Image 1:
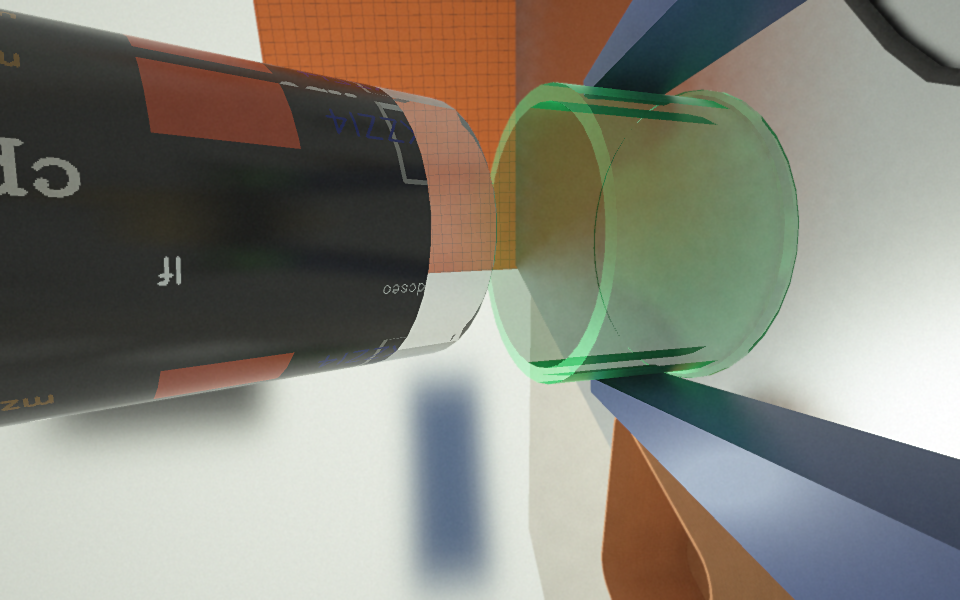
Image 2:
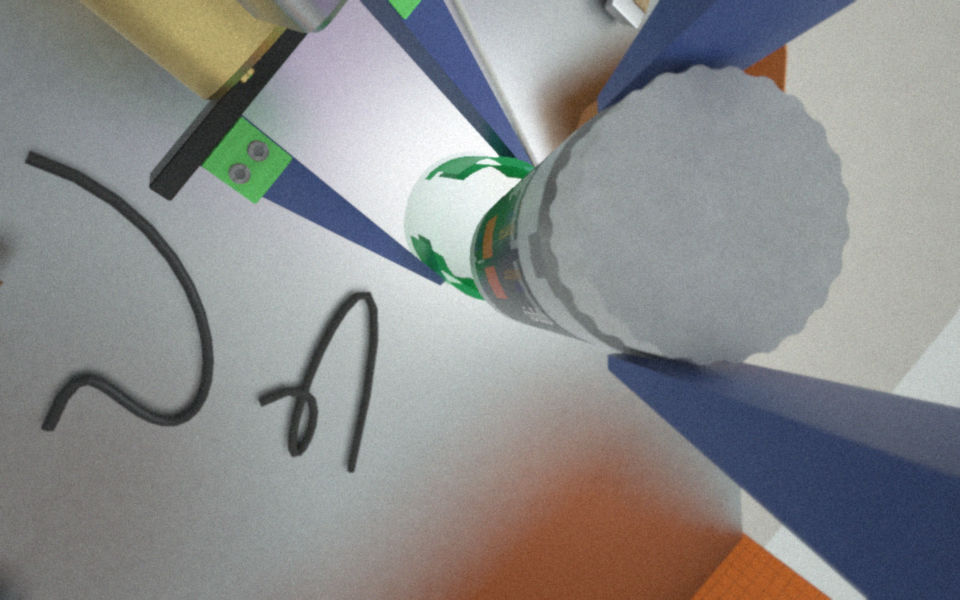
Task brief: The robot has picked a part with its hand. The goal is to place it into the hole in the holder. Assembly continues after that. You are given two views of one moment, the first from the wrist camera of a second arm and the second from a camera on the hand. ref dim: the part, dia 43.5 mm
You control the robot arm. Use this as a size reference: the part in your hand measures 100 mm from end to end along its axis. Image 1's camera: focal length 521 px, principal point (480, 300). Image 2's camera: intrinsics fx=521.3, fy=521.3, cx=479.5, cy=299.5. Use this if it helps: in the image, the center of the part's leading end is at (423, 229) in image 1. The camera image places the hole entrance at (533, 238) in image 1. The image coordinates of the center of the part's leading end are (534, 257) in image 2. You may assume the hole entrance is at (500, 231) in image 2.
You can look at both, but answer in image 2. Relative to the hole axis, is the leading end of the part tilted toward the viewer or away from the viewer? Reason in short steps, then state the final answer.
Leading end at (534, 257)
50 mm back along its center line: (588, 245)
If it were straight, that would be at (633, 296)
The difference has a component of 51.8 px toward the viewer
At about 3.32 px/mm, that's 51.8 / 3.32 = 15.6 mm
Its tail end leans asin(15.6 / 50) = 18° that way, so its leading end points away from the viewer
=> Away
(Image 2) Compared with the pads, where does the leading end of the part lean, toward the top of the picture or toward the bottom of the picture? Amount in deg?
0°
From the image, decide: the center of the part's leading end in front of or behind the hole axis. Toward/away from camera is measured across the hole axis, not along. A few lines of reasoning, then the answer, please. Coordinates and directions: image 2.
Image 2: leading end at (534, 257), hole at (500, 231)
Image 1: leading end at (423, 229), hole at (533, 238)
Let g be the gap along the axis, d the offset away from image 2's camera, and s the offset downward in image 2
s ≈ 4.4 mm
In image 2 it looks 13.1 mm out along the axis: 0.45 g + 0.89 d - 0.02 s = 13.1
In image 1 it looks 19.4 mm out along the axis: 0.9 g + 0.38 d + 0.19 s = 19.4
Solving: g = 18.3 mm, d = 5.6 mm
=> Behind
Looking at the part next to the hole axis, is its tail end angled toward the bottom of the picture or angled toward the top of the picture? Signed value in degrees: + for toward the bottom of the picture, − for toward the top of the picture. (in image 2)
-9
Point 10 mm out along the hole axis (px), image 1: (479, 238)
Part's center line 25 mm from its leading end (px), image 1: (280, 227)
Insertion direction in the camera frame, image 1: [0.94, -0.04, 0.33]
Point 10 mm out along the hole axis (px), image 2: (513, 236)
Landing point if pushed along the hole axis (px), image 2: (510, 248)
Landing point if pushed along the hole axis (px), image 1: (517, 230)
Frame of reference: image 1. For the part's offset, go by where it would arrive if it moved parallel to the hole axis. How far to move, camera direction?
7.0 mm toward the camera.
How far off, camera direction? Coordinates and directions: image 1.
7.0 mm too far from the camera.
